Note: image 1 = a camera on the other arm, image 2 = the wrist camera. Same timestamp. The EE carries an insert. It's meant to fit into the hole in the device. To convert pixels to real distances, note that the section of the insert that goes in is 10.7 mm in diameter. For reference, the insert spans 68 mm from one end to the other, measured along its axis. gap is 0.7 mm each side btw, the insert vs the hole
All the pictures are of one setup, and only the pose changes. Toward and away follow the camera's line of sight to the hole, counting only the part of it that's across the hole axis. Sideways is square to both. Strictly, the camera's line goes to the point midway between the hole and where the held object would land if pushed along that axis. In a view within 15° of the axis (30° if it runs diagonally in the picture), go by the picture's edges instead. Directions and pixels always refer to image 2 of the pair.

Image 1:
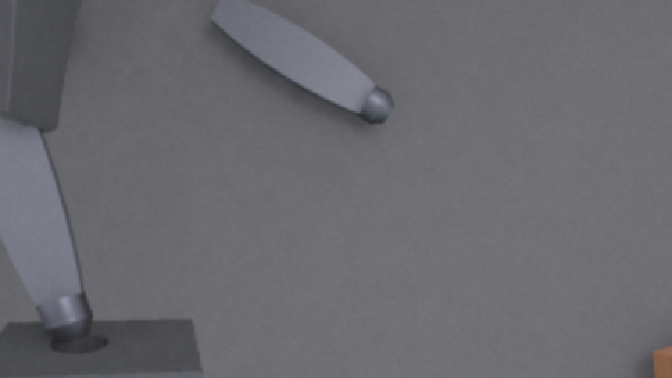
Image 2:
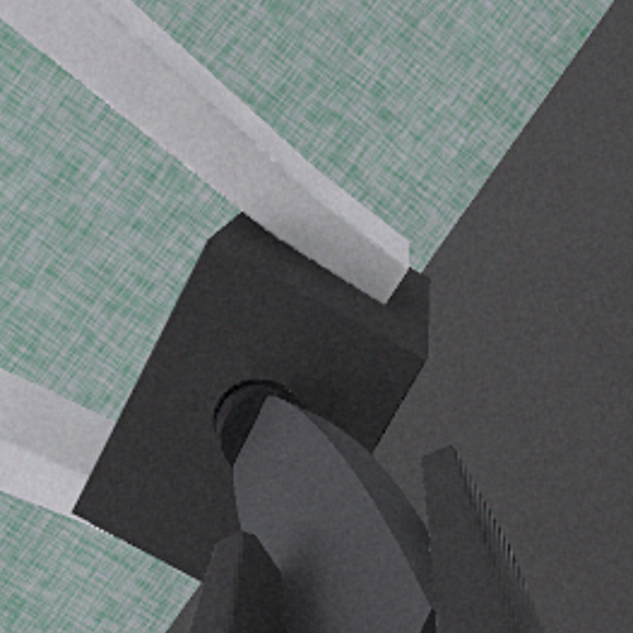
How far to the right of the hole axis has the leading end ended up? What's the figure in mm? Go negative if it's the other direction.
-1.3
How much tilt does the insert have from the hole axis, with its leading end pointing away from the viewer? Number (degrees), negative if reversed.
16
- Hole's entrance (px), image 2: x=259, y=423

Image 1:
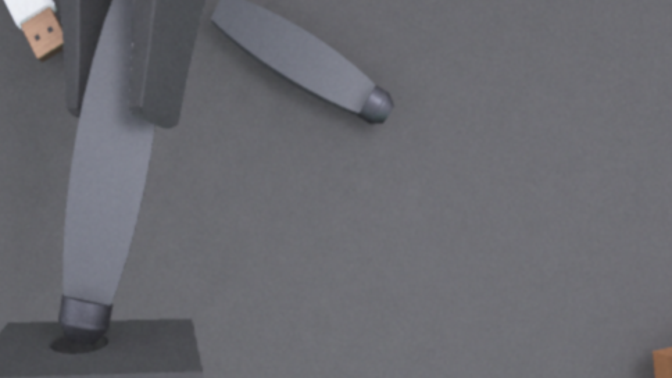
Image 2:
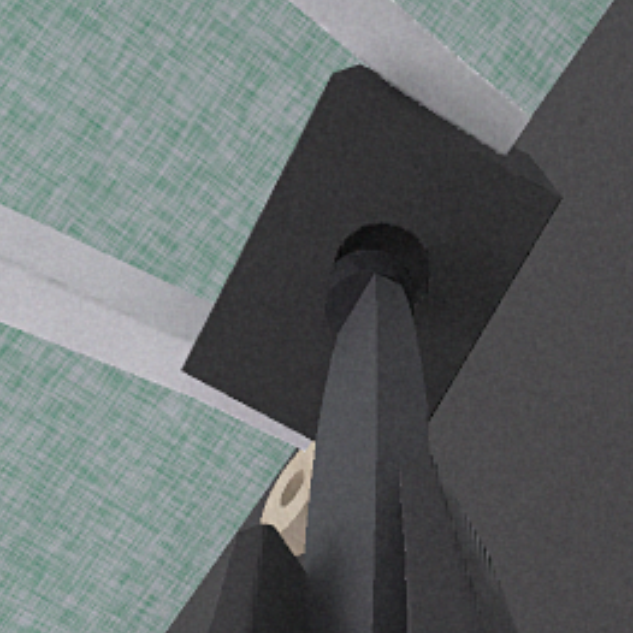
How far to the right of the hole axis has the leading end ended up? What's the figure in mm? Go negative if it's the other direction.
-1.6
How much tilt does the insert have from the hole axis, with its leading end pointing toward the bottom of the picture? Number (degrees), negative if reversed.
-17
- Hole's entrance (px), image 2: x=382, y=270

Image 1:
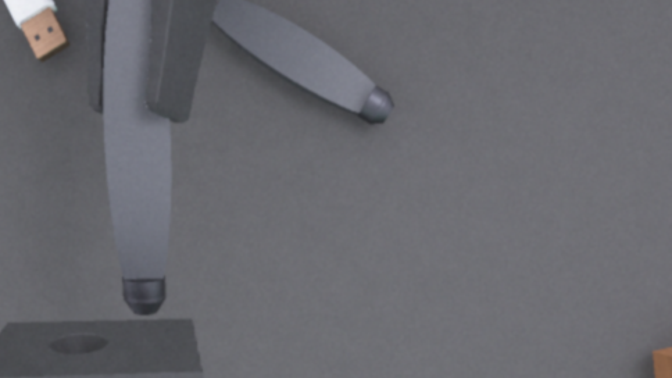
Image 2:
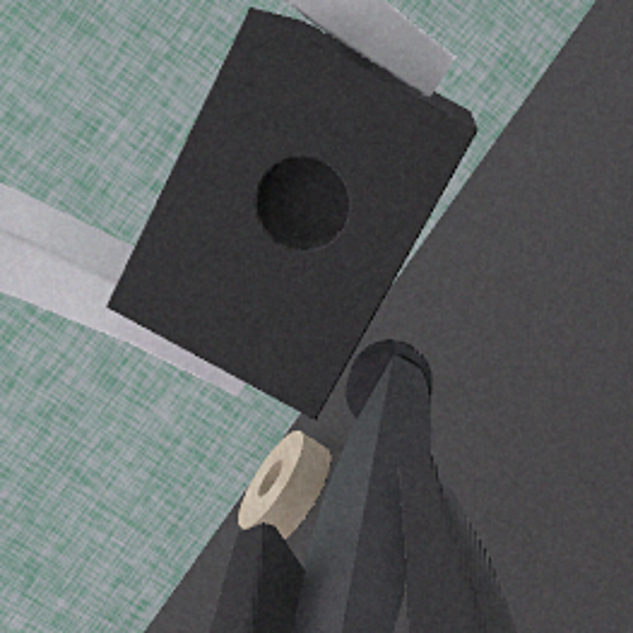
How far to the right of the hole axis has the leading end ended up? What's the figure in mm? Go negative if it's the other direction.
12.0
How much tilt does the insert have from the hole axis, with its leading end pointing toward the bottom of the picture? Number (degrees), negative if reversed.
0
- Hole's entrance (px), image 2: x=302, y=204

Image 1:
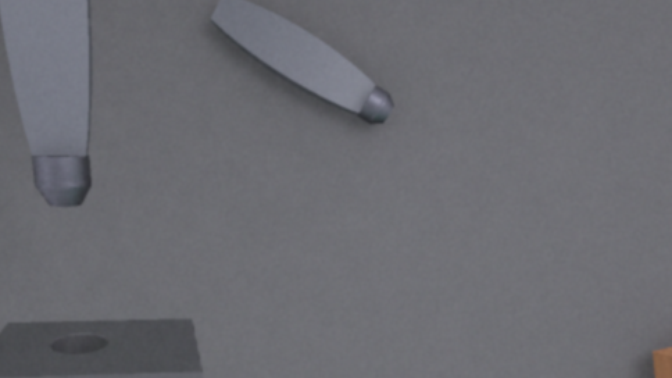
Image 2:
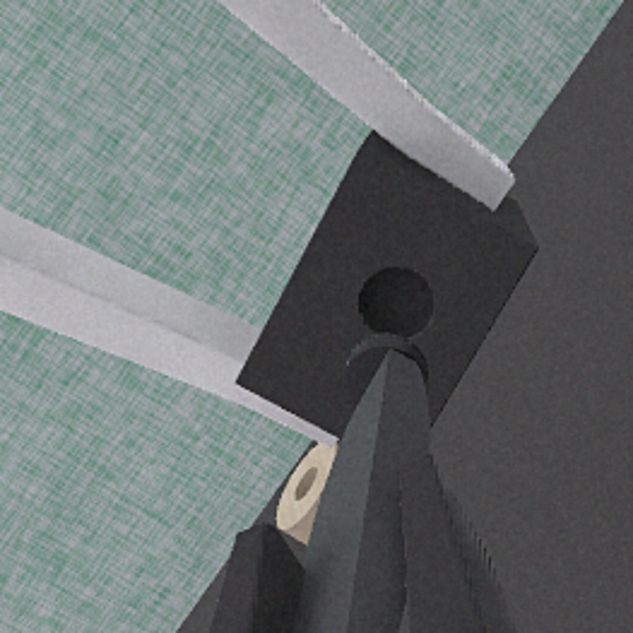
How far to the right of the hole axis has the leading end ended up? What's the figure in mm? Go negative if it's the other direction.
0.0
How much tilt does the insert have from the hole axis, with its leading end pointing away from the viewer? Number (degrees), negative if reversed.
0
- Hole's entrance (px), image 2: x=397, y=304

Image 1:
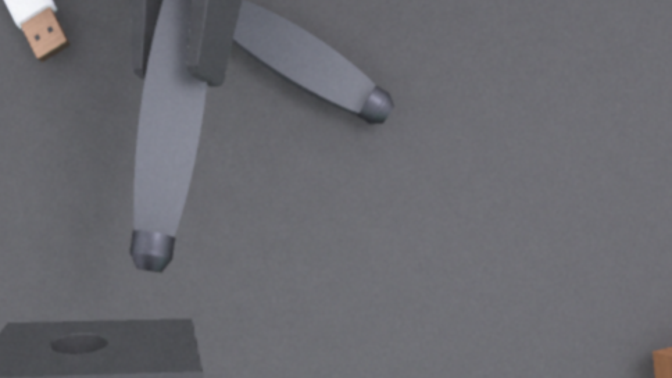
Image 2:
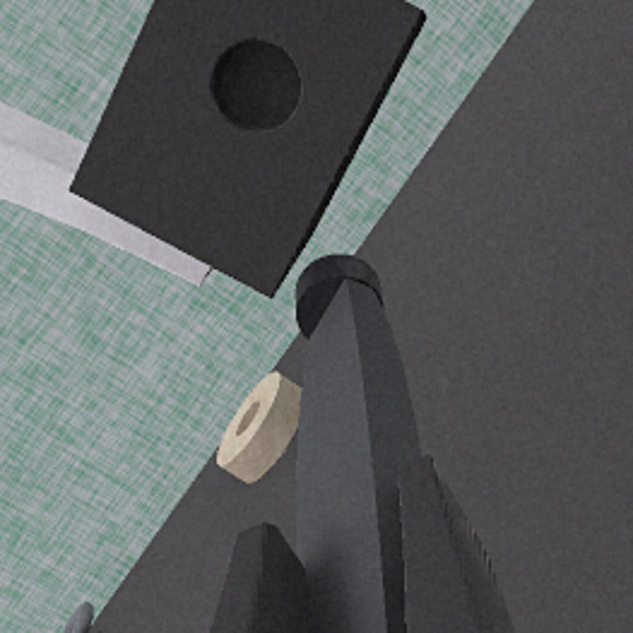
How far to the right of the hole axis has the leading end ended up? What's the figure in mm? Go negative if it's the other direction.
12.0
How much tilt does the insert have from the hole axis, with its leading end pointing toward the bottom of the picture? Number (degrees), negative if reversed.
-16
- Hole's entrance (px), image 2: x=256, y=86
